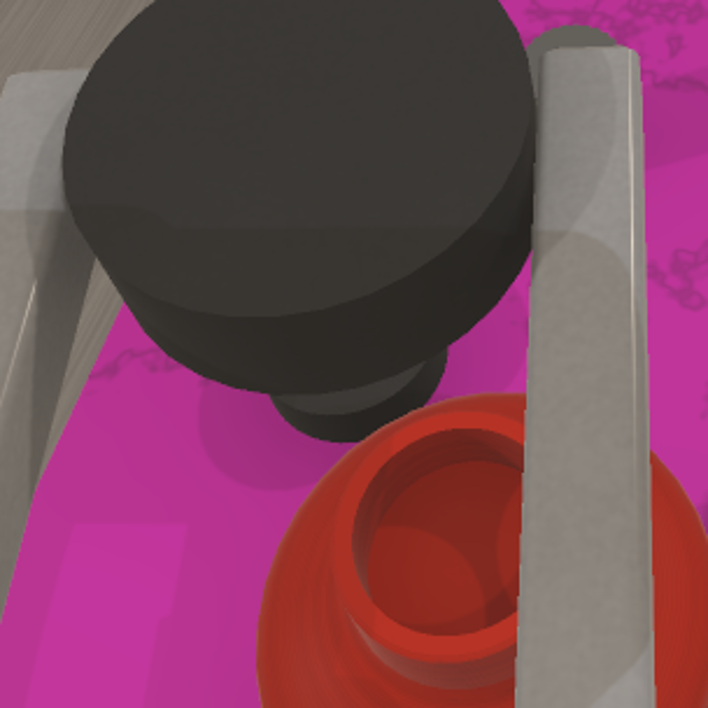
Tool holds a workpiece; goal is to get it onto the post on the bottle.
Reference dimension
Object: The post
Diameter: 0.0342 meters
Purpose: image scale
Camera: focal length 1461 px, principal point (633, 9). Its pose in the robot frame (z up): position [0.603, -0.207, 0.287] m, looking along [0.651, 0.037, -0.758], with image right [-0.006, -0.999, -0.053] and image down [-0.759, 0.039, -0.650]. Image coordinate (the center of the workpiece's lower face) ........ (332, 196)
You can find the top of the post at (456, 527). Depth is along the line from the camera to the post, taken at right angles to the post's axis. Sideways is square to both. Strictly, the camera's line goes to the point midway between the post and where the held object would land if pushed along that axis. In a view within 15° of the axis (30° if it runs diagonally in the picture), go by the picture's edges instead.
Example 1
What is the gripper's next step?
It's lined up and straight, so push it straight on.
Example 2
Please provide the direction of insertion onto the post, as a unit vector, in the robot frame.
[0.00, 0.00, -1.00]
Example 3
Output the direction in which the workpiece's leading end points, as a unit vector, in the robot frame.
[0.00, 0.00, -1.00]
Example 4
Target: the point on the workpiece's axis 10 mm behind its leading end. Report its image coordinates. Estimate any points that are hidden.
(308, 132)
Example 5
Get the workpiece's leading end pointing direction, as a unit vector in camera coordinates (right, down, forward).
[0.05, 0.65, 0.76]
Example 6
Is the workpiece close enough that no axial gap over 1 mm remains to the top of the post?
no
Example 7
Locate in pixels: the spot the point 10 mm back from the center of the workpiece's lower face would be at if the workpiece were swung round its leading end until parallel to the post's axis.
(308, 132)
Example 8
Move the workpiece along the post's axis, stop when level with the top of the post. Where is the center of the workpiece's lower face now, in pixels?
(456, 524)
